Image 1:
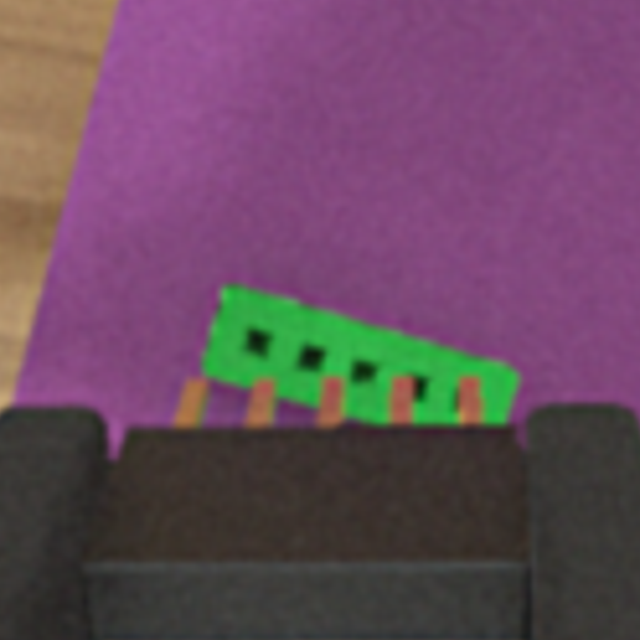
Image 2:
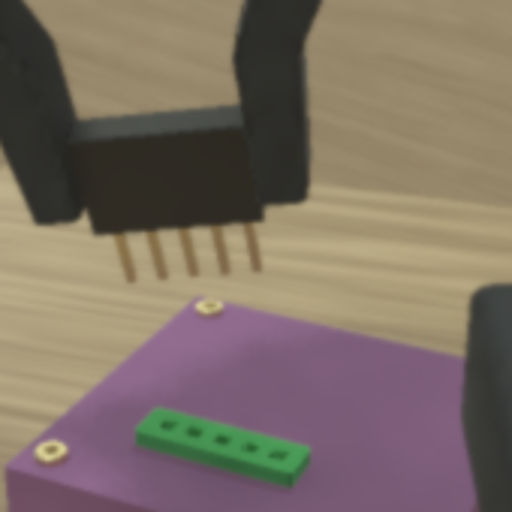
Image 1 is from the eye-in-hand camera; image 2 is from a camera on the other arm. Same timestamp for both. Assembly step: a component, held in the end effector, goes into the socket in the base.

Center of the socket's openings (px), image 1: (364, 374)
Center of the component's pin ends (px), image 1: (334, 387)
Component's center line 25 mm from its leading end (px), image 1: (311, 575)
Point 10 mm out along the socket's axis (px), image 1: (377, 399)
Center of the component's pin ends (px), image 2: (194, 274)
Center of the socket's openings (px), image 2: (222, 439)
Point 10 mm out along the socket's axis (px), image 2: (223, 387)
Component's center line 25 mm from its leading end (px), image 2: (162, 142)
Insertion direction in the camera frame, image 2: [-0.05, 0.87, 0.49]
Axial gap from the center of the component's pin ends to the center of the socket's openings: 27.3 mm
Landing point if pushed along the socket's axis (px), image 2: (194, 419)
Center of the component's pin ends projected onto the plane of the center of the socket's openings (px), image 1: (304, 319)

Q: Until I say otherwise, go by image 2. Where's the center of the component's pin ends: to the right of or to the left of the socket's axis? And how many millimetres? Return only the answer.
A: Left, 4.7 mm

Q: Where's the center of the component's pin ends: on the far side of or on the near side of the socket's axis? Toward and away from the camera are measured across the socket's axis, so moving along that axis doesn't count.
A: Far side

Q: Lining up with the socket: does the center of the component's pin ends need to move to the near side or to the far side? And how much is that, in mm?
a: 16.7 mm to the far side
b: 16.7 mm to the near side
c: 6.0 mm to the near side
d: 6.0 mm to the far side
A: c

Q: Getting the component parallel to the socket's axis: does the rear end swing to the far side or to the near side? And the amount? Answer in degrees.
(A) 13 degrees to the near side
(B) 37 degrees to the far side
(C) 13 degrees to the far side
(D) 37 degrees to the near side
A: C

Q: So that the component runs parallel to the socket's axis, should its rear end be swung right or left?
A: Right

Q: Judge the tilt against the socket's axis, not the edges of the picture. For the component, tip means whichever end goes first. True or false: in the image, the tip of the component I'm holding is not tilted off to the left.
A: True

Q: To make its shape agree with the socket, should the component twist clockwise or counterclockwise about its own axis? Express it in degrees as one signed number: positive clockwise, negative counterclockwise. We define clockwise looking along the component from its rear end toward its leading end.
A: +20

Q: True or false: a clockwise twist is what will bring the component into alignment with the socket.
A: True

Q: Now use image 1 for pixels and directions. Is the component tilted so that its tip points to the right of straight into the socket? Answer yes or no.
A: yes

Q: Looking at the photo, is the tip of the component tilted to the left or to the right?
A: To the right.

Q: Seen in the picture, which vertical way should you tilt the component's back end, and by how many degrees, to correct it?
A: Up, 14°
